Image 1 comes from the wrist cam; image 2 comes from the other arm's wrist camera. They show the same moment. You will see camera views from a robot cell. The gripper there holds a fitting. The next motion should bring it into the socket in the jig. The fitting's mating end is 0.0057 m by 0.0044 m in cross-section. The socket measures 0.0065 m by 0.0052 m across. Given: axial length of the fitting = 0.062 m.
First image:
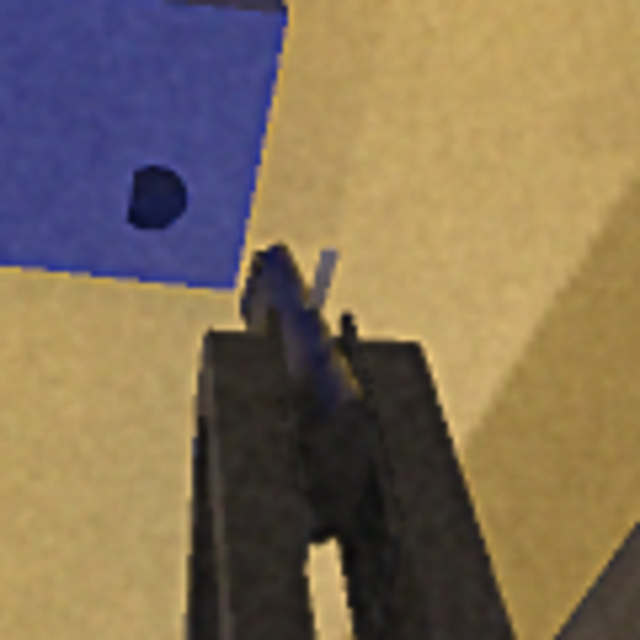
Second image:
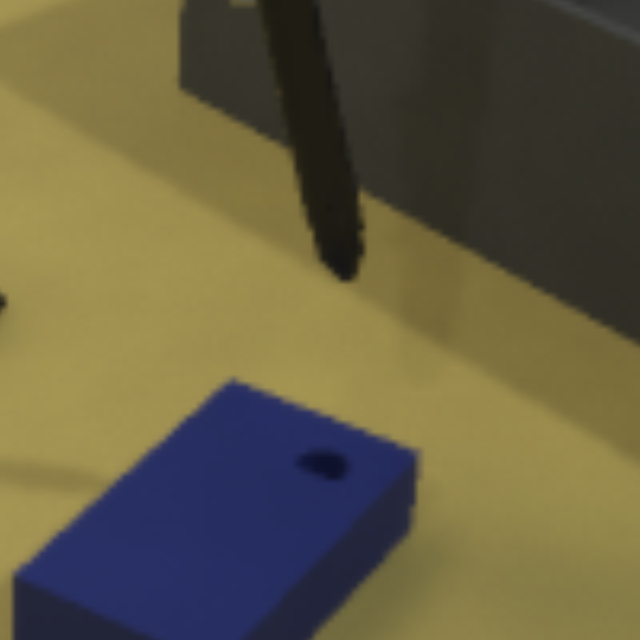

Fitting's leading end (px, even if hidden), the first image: (262, 277)
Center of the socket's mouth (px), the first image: (152, 199)
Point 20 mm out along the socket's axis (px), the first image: (156, 295)
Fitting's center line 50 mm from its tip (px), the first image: (317, 420)
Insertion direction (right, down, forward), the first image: [0.09, -0.54, 0.84]
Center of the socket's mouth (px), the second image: (322, 465)
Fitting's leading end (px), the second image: (346, 278)
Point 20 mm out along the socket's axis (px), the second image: (336, 328)
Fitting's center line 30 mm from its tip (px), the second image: (295, 44)
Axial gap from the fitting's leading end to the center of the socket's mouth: 2.13 cm
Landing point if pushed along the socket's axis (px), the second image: (332, 422)
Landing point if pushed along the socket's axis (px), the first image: (247, 175)

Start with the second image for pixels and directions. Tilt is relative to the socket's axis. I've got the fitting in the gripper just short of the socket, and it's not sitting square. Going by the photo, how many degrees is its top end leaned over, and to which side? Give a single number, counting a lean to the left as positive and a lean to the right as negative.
16.0°

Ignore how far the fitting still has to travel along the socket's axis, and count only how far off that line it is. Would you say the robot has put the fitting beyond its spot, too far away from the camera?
Yes

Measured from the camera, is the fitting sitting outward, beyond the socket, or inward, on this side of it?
Outward

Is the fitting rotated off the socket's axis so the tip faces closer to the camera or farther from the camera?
Closer

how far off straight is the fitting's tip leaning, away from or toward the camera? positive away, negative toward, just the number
-4.6°

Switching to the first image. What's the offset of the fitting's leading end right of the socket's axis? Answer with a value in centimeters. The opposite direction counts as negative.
0.89
